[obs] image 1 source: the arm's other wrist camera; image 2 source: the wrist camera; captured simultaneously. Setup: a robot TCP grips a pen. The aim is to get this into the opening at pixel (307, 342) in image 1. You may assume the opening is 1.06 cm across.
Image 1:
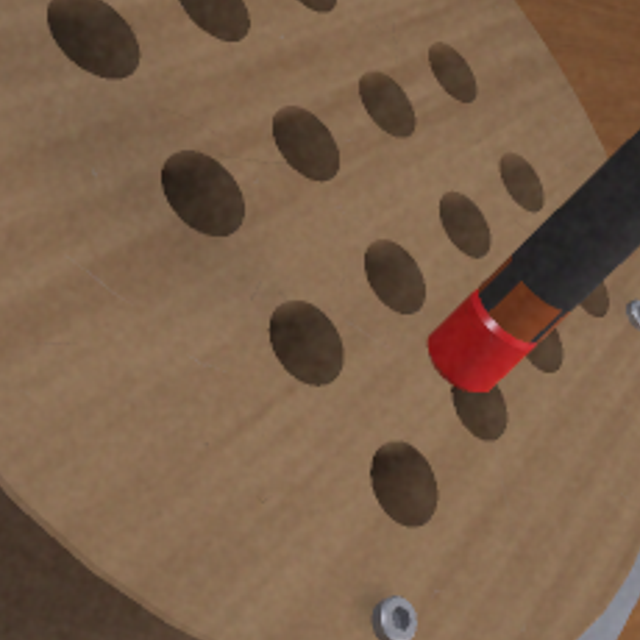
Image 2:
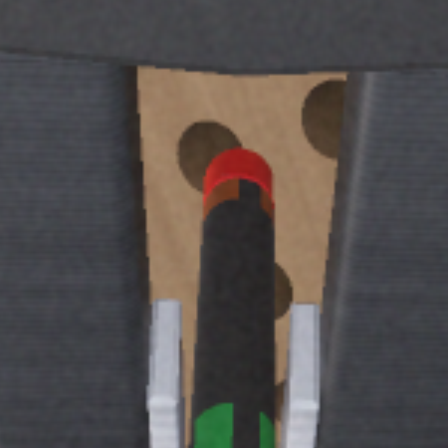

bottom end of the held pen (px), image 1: (454,367)
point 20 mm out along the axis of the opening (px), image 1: (445,271)
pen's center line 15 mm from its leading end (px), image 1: (546,278)
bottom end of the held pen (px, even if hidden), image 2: (239,179)
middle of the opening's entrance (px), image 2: (338,120)
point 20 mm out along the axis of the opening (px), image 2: (295,176)
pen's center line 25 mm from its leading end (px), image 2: (237,275)
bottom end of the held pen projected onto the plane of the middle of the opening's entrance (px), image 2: (272,139)
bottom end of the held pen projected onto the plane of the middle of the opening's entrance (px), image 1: (357,415)
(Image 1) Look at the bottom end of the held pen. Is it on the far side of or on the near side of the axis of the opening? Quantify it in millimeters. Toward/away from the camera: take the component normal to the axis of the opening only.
1.5 mm to the far side
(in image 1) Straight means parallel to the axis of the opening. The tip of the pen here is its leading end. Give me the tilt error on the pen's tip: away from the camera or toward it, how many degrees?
Toward the camera, 8°
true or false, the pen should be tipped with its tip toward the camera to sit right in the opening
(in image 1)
false
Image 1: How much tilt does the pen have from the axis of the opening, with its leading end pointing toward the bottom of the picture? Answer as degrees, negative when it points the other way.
17
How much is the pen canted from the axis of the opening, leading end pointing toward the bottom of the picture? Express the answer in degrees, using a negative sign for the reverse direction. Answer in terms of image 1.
17
